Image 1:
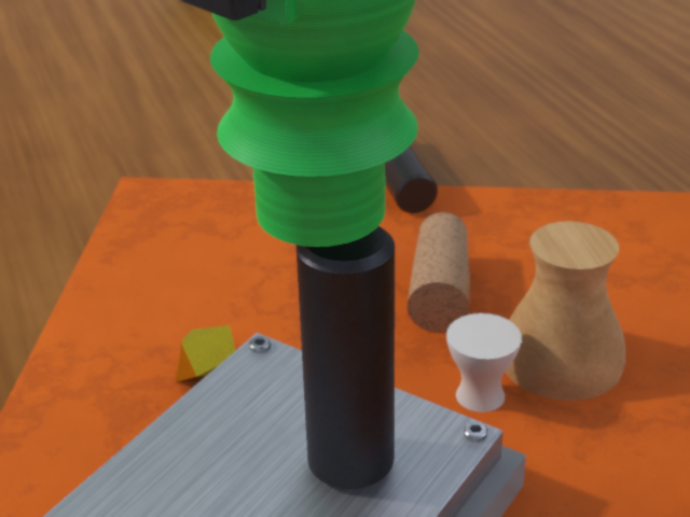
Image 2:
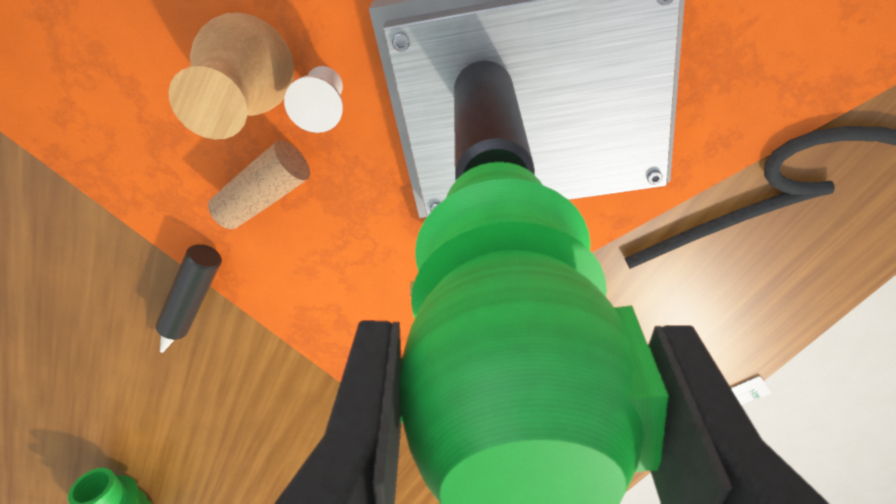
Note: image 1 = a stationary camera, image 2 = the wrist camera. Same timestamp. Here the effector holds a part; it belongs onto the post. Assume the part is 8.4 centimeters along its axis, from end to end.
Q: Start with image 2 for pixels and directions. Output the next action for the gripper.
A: Shift the part 0.8 mm right and 7.1 mm toward the camera. Then guide it straight on.

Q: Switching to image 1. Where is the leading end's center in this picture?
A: [320, 212]

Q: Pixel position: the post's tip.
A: [345, 238]

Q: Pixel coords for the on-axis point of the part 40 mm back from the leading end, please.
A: [314, 47]

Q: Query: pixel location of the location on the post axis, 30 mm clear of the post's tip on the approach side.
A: [342, 118]

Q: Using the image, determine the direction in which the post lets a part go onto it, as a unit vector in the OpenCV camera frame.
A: [0.02, 0.83, 0.56]

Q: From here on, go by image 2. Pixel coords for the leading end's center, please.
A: [496, 208]

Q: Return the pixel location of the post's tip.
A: [495, 179]

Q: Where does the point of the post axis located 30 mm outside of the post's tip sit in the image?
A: [503, 242]

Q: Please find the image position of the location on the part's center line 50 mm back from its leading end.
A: [512, 338]

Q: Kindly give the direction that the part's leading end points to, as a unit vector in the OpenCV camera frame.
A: [0.00, -0.60, 0.80]

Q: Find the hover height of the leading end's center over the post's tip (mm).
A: 4.1 mm

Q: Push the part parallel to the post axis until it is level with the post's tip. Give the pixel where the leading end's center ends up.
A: [495, 200]

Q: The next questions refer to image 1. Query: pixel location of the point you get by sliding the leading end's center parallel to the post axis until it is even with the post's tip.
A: [321, 228]
